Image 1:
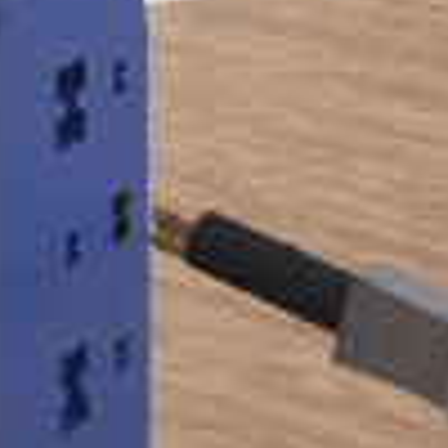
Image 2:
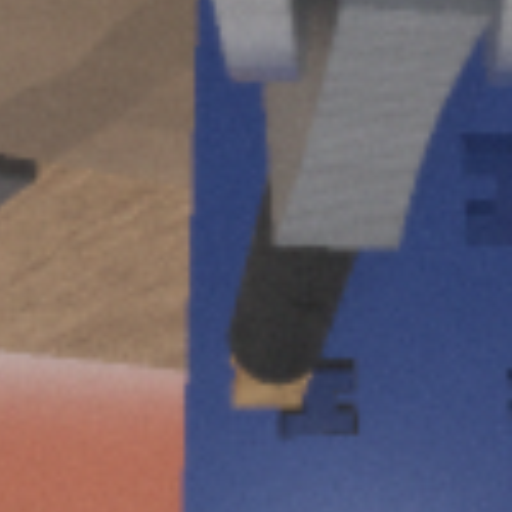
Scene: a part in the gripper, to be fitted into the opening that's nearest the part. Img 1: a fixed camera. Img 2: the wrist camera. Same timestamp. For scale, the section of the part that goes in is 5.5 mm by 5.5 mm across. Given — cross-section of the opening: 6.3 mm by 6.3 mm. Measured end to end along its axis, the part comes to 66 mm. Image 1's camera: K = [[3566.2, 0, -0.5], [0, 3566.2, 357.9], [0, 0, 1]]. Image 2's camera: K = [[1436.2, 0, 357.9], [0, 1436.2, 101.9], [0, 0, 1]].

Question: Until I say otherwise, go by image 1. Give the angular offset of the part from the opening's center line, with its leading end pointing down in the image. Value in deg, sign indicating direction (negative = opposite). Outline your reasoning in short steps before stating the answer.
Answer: Leading end at [158, 219]
30 mm back along its center line: [350, 307]
If it were straight, that would be at [376, 234]
The difference has a component of 74.6 px down in the image
At about 7.68 px/mm, that's 74.6 / 7.68 = 9.7 mm
Its back end leans asin(9.7 / 30) = 19° that way, so its leading end points up in the image
So: -19
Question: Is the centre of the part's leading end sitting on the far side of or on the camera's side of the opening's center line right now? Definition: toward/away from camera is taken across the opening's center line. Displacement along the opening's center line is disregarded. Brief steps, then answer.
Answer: Leading end at [158, 219], opening at [120, 217]
Gap along the axis ≈ 3.8 mm
Pushed straight in, it lands at [131, 217]
Its miss has a component of 11.1 px away from the camera
Scale that way ≈ 2.4 px/mm
Offset = 11.1 / 2.4 = 4.6 mm
So: Far side
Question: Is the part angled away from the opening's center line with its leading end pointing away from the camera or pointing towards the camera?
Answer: Away
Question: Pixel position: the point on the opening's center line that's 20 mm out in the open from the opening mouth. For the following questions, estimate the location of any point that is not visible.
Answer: [265, 227]
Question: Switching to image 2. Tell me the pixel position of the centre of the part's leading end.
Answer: [264, 377]
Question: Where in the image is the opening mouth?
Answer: [318, 396]
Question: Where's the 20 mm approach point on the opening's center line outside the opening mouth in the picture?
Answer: [313, 349]
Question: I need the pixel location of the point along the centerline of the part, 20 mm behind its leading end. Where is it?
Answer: [302, 251]
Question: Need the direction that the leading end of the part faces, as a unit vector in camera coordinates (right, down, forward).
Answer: [-0.19, 0.61, 0.77]
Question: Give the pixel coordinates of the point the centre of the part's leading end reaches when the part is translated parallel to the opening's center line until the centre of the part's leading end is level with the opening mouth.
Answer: [266, 385]
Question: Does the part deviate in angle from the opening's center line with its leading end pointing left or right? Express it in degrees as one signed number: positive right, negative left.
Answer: -11
